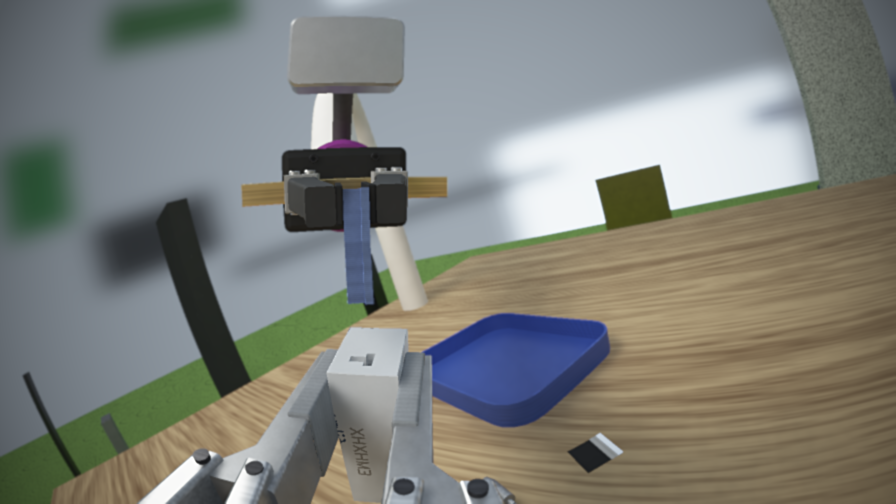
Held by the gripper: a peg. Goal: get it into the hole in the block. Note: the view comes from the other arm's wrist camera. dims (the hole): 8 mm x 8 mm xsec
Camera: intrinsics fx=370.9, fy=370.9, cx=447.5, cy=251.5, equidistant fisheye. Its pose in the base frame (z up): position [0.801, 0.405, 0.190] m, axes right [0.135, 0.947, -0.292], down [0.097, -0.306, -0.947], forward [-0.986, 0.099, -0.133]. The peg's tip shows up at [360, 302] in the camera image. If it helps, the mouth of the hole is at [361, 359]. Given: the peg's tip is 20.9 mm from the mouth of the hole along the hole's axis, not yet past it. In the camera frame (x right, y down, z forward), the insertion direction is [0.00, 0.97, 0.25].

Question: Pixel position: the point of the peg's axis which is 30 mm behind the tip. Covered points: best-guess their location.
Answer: [355, 200]
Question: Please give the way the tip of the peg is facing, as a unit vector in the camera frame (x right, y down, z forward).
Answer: [0.03, 1.00, 0.06]
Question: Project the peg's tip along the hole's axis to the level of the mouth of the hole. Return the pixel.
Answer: [365, 362]
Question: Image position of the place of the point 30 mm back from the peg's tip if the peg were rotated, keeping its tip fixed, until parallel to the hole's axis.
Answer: [354, 200]
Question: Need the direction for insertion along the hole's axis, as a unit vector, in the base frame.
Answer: [-0.15, -0.28, -0.95]
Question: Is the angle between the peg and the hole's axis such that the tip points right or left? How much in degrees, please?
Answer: left, 1°
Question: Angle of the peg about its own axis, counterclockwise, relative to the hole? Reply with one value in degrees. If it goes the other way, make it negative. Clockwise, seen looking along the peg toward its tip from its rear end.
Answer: 17
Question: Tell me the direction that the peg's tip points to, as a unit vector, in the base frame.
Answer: [0.04, -0.27, -0.96]
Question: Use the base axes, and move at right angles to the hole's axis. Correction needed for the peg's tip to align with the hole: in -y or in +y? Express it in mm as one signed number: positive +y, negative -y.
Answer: -1.3
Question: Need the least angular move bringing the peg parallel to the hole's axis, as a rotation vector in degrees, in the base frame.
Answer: [-1, 11, -3]
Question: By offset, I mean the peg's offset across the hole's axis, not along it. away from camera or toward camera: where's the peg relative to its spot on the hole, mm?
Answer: toward camera, 2.3 mm
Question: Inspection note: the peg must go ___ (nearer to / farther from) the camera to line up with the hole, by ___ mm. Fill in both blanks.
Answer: Farther from, 2.3 mm
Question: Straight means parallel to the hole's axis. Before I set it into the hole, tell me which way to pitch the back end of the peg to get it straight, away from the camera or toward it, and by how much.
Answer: Toward the camera by 11°
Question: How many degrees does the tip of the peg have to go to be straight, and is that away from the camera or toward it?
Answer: 11°, away from the camera
